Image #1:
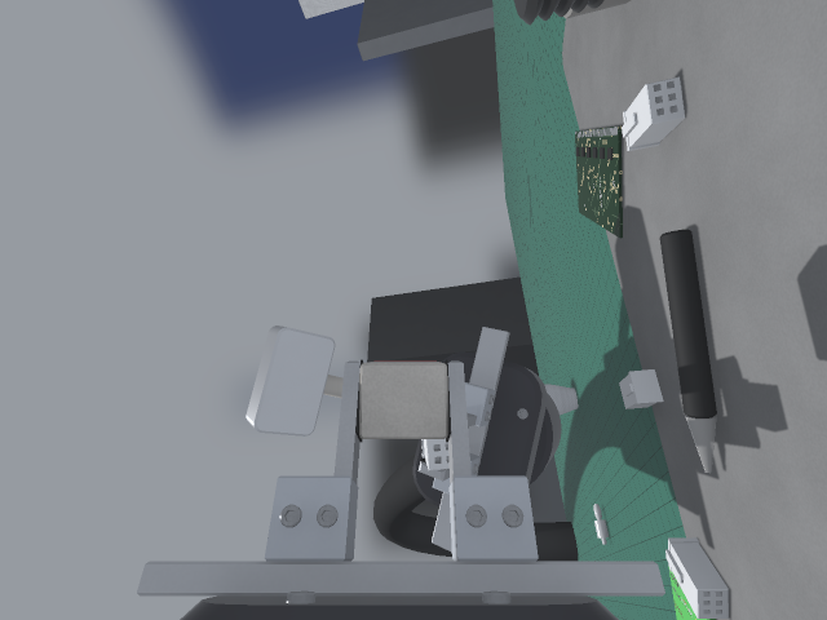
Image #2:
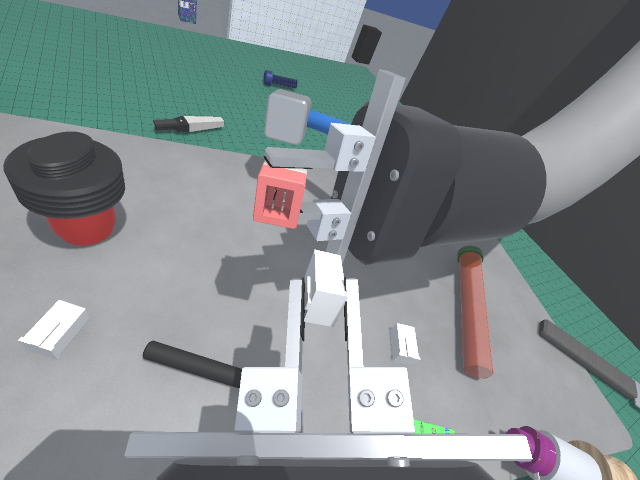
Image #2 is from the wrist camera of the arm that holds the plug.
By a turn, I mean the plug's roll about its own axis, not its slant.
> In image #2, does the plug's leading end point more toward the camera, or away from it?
Away
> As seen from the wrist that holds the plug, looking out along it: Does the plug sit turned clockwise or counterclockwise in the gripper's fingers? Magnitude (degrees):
19 degrees clockwise
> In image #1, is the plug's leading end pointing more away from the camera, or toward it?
Toward
